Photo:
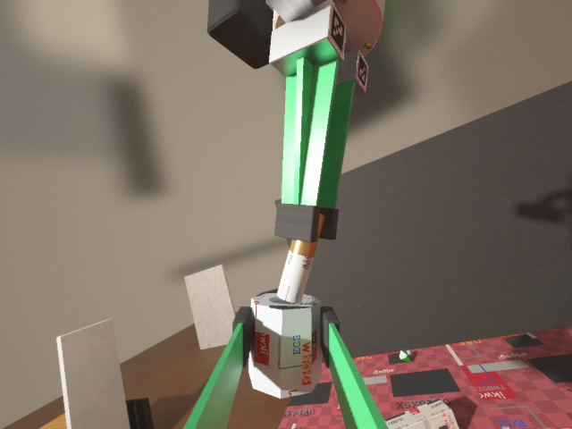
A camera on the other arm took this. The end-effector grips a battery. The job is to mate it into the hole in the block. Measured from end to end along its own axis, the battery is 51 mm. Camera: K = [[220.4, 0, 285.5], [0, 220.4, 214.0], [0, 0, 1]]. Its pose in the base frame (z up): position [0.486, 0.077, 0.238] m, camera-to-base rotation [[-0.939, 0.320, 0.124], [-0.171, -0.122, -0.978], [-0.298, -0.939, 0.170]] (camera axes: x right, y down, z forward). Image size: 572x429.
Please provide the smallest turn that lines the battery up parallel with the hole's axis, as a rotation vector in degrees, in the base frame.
[3, 16, 1]
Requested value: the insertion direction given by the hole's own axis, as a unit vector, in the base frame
[0.31, 0.02, -0.95]
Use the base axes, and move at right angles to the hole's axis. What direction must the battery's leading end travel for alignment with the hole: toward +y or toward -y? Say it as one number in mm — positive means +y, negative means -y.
-8.9
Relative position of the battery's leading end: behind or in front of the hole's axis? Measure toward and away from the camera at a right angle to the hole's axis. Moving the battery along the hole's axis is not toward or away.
In front
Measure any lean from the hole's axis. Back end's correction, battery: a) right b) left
b
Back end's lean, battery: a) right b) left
a
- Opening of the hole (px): (284, 299)
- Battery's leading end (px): (289, 298)
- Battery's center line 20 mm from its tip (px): (298, 263)
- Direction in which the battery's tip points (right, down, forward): [-0.27, 0.96, -0.04]
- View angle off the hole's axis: 77°
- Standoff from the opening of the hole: 3.1 mm
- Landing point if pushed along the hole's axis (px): (289, 303)
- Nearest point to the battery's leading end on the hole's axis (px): (284, 294)
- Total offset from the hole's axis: 9.9 mm
